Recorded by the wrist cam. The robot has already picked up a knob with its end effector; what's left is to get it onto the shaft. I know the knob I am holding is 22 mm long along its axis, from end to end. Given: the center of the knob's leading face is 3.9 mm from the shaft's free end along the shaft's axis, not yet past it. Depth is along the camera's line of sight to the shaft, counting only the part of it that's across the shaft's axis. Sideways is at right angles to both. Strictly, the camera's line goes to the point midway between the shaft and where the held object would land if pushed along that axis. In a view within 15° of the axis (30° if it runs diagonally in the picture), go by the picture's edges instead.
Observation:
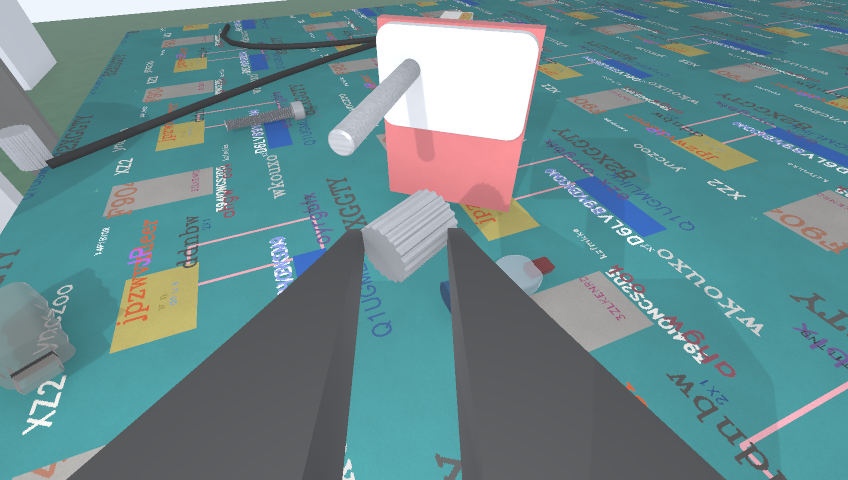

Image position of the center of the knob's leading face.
[434, 216]

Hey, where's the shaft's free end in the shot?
[340, 144]

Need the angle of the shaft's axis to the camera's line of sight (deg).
41 deg

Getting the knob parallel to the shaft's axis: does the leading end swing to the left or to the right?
left

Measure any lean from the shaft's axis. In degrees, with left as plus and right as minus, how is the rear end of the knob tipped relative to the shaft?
+21°

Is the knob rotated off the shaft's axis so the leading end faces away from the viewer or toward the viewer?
toward

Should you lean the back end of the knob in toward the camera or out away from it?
toward
